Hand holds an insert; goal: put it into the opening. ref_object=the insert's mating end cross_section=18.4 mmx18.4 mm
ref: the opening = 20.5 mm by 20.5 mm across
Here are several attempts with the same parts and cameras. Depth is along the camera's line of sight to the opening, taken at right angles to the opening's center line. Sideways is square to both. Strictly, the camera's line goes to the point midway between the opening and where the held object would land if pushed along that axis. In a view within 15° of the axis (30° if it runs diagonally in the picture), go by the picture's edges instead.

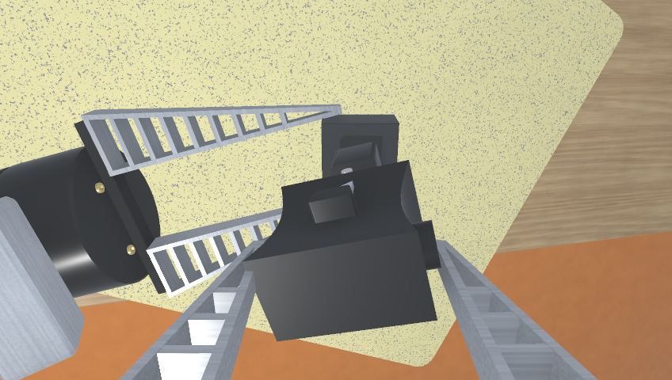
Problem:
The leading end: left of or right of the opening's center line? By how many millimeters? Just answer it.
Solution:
left, 2 mm
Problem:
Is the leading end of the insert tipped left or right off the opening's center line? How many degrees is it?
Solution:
right, 6°
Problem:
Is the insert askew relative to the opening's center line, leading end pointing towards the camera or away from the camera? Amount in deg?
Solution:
towards, 4°
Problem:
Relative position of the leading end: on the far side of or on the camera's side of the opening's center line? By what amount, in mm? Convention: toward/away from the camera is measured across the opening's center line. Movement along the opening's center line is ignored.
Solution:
far side, 1 mm
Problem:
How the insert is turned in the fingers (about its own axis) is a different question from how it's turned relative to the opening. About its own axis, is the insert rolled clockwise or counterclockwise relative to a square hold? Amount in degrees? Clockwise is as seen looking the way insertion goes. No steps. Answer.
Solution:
counterclockwise, 15°
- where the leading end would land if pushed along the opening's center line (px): (359, 160)
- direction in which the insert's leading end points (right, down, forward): [0.10, -0.44, 0.89]

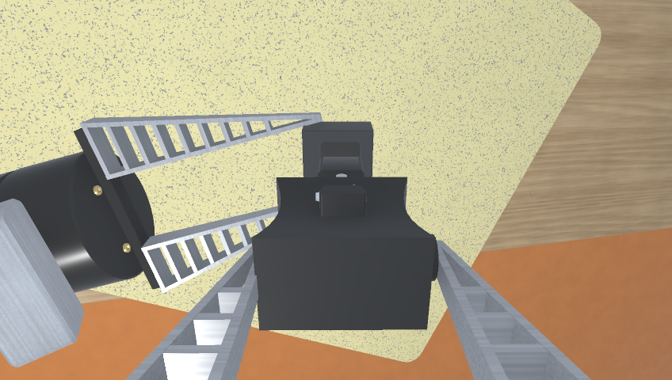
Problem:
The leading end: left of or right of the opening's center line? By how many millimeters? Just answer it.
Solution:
0 mm
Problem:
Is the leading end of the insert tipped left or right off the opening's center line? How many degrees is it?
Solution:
0°
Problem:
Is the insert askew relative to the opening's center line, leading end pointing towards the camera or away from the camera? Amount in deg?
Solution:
0°
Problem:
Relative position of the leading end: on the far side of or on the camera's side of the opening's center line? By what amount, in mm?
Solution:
0 mm
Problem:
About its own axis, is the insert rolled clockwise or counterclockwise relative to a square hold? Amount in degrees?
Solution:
0°
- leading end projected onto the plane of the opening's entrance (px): (340, 162)
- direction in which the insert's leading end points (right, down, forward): [-0.01, -0.36, 0.93]

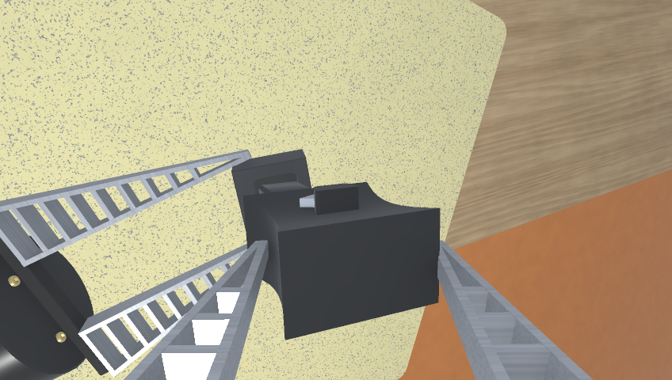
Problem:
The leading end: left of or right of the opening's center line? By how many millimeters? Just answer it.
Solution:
0 mm
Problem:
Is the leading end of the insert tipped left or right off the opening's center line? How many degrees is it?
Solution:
left, 13°
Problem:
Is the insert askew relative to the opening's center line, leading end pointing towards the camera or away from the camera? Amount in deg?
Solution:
away, 5°
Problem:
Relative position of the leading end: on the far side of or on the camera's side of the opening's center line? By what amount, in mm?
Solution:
0 mm
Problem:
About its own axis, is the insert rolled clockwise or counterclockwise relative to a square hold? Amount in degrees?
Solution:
counterclockwise, 2°
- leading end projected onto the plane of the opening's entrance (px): (279, 195)
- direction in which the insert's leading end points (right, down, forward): [-0.38, -0.18, 0.91]

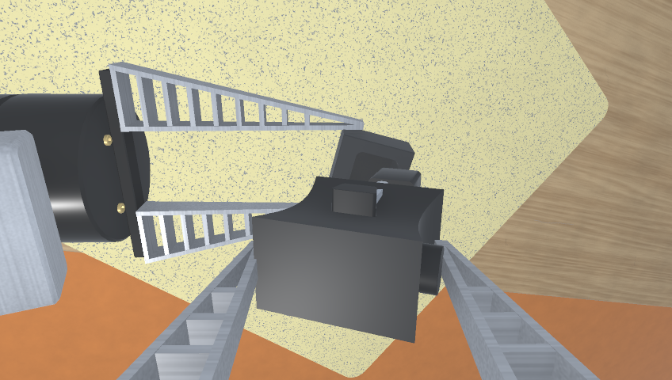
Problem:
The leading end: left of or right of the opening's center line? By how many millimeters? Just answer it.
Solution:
right, 10 mm
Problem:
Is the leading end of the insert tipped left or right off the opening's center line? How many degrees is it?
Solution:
right, 17°
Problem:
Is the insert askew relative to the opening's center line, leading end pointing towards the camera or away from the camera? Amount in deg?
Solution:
away, 10°
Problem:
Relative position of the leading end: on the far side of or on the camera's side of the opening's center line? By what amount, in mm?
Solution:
far side, 4 mm
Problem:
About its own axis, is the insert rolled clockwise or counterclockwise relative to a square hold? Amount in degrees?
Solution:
clockwise, 1°
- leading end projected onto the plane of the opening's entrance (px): (395, 177)
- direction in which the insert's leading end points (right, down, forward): [0.33, -0.28, 0.90]

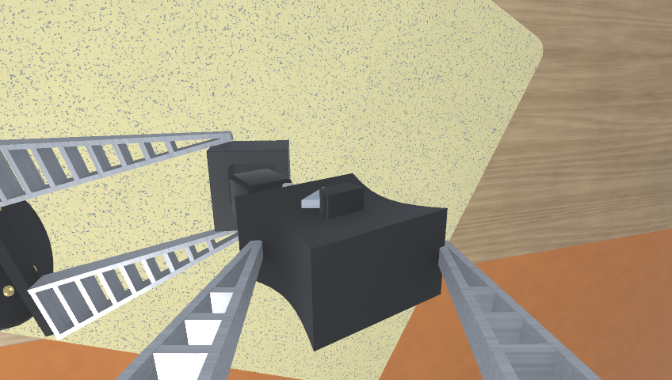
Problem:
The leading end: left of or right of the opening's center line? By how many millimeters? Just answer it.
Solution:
0 mm
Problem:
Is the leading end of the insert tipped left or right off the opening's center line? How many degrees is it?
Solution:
left, 28°
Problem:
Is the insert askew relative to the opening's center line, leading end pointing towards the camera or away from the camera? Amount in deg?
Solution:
away, 13°
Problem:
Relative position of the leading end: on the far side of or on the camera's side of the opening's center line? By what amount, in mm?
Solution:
0 mm
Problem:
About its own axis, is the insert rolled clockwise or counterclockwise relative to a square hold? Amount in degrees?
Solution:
0°
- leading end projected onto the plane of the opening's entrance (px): (253, 186)
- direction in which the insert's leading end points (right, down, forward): [-0.57, -0.26, 0.78]

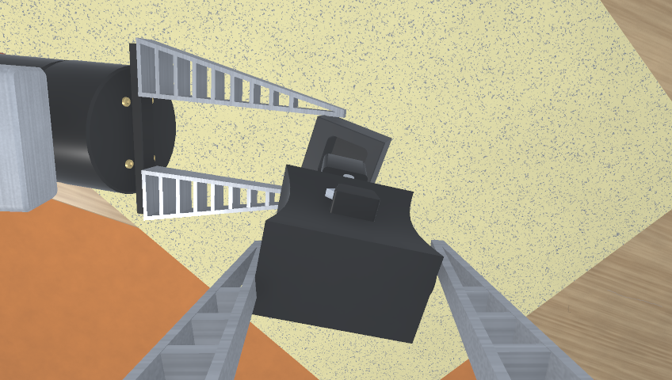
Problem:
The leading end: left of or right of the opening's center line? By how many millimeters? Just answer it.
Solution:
right, 3 mm
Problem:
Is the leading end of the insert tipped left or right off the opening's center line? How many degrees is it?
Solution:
left, 16°
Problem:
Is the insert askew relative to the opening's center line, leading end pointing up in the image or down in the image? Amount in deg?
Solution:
up, 8°
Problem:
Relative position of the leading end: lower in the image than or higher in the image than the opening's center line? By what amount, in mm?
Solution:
lower, 4 mm
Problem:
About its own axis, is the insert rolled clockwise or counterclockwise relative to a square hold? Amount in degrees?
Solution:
clockwise, 13°
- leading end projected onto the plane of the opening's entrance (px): (347, 171)
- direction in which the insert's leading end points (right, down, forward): [-0.01, -0.36, 0.93]

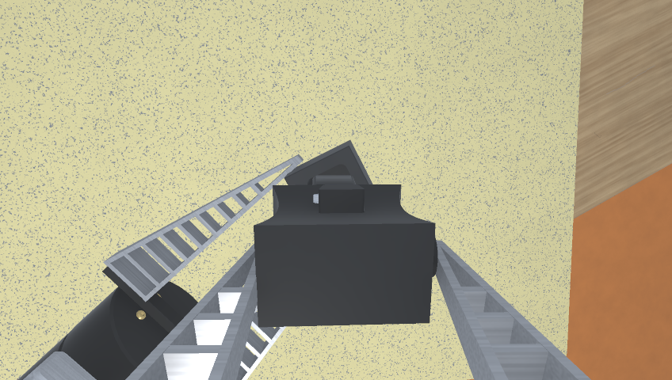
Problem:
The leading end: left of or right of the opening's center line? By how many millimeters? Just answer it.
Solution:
0 mm
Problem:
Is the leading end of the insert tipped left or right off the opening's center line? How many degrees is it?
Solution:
left, 5°
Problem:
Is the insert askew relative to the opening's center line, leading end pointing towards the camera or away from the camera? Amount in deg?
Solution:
away, 3°
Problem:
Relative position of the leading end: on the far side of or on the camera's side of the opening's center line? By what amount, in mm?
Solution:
0 mm
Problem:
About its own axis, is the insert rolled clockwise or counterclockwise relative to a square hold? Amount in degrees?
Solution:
0°
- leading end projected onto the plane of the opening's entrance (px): (334, 190)
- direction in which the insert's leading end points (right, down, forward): [-0.05, -0.24, 0.97]
